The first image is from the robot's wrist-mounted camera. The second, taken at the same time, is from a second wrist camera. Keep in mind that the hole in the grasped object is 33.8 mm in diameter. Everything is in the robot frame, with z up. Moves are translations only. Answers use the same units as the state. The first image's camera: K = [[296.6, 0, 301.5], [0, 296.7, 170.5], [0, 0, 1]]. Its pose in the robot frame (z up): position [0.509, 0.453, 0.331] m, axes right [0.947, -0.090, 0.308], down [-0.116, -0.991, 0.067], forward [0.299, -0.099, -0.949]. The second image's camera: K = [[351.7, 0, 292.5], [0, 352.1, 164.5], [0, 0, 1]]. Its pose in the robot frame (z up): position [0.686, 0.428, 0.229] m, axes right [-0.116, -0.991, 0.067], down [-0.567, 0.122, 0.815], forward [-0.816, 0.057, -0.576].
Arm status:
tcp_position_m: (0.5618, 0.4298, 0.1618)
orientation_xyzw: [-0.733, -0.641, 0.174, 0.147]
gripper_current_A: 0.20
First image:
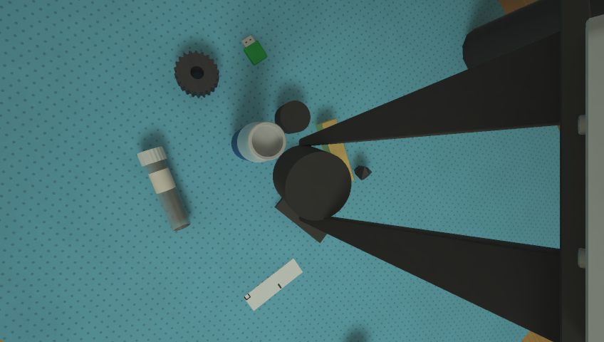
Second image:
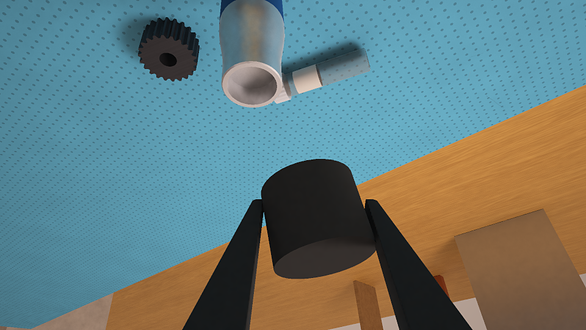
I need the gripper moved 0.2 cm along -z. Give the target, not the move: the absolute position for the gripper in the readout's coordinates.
(0.5618, 0.4298, 0.1598)
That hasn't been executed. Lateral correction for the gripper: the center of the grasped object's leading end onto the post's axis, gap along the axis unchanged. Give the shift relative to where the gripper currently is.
(-0.0054, 0.0236, 0.0000)
